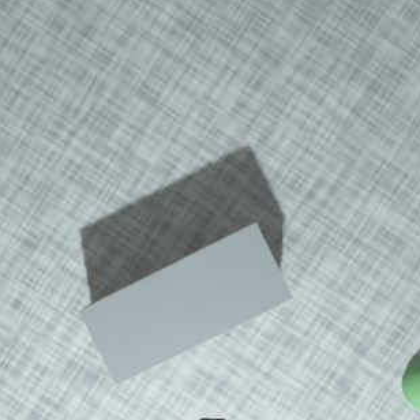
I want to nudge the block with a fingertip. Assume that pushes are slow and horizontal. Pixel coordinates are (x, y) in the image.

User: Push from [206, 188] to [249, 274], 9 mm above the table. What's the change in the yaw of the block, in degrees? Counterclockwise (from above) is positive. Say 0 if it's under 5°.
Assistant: -29

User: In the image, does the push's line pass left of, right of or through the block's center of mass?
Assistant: Right of it

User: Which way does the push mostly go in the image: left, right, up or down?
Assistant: down
